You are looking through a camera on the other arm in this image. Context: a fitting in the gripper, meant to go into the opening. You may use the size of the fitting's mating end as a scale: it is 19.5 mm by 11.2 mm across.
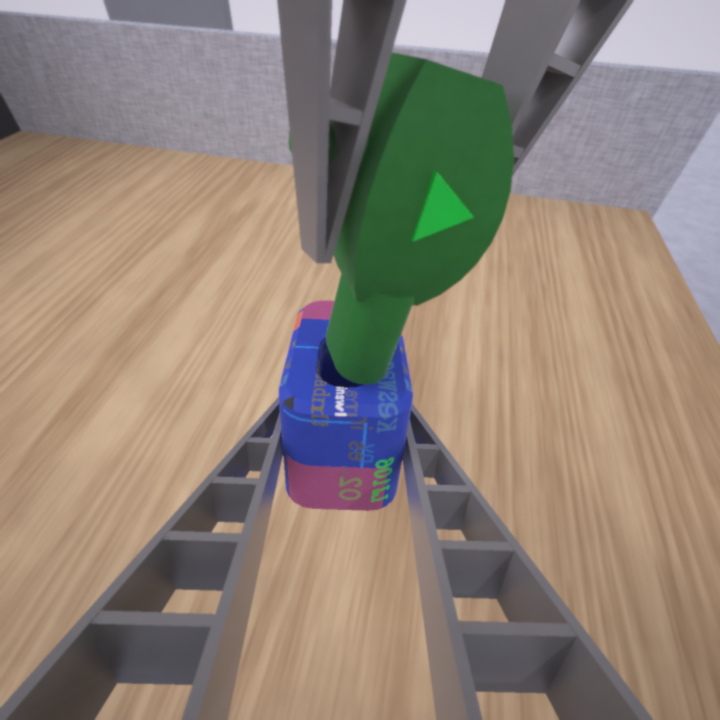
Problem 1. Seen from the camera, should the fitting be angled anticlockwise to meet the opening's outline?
No

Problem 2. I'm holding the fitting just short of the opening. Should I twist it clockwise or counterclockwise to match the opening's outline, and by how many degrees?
Clockwise, 17 degrees.

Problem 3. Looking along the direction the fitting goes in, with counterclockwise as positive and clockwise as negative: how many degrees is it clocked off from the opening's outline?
17°

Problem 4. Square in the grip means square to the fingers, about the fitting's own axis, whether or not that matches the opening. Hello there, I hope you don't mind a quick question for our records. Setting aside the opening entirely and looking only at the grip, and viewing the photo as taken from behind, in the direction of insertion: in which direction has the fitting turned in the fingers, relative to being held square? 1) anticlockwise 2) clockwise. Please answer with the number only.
2

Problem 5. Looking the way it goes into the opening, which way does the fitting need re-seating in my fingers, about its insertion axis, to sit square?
Counterclockwise

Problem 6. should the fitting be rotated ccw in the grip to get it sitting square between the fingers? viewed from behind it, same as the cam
yes

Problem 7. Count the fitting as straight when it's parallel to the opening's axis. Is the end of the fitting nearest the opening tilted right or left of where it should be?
left

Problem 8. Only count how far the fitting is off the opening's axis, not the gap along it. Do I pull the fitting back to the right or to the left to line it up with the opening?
left

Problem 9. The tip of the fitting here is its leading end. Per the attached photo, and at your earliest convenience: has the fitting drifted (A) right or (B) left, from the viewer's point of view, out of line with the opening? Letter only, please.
A

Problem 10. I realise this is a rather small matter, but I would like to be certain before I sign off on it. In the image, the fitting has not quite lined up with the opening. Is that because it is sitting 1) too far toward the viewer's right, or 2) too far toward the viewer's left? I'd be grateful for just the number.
1

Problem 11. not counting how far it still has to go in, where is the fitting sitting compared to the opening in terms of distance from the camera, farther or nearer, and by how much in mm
nearer, 1 mm

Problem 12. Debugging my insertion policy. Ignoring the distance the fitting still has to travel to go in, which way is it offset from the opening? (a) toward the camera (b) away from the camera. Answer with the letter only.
a

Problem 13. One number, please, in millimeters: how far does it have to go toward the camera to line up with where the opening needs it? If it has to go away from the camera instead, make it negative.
-1 mm
